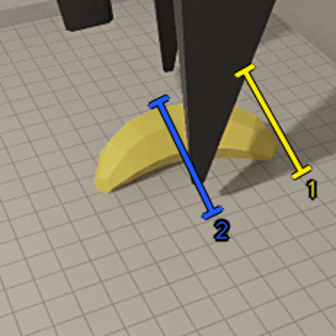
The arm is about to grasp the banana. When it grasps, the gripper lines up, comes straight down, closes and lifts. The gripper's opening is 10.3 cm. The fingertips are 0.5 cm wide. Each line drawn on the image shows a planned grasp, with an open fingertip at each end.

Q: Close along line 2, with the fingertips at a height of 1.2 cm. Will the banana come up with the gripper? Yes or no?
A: Yes
